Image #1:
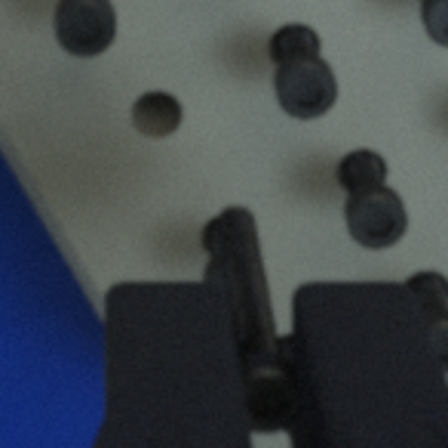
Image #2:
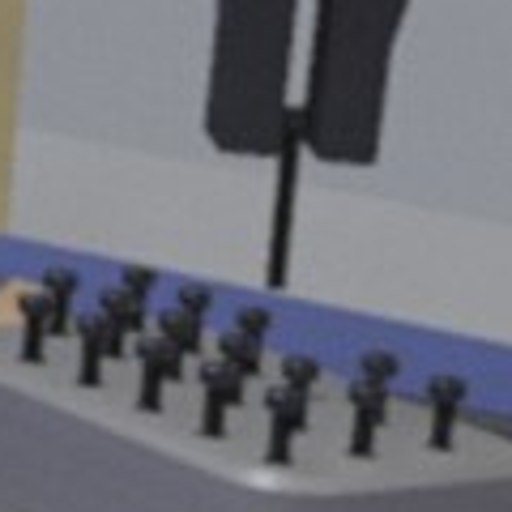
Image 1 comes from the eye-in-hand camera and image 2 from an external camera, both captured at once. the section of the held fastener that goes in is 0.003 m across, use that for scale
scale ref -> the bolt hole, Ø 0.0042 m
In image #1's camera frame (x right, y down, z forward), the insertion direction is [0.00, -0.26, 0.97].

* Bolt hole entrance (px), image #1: (156, 114)
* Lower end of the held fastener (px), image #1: (235, 222)
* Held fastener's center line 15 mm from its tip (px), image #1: (254, 338)
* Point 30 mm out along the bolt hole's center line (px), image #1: (177, 326)
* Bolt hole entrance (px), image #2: (309, 397)
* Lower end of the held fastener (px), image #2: (275, 288)
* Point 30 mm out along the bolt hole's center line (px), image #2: (336, 154)
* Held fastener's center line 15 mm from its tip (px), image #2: (288, 166)
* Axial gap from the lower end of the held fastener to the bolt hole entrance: 12.8 mm
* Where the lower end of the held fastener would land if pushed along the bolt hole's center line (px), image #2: (264, 390)
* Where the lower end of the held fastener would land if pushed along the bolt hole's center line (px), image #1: (221, 141)
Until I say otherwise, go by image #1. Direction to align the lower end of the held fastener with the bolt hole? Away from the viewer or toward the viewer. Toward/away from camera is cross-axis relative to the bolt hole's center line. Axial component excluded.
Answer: Toward
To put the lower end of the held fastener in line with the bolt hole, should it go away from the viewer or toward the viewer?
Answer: Toward
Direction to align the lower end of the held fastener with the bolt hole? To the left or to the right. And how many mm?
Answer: Left, 4.9 mm
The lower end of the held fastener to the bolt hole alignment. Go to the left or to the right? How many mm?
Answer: Left, 4.9 mm
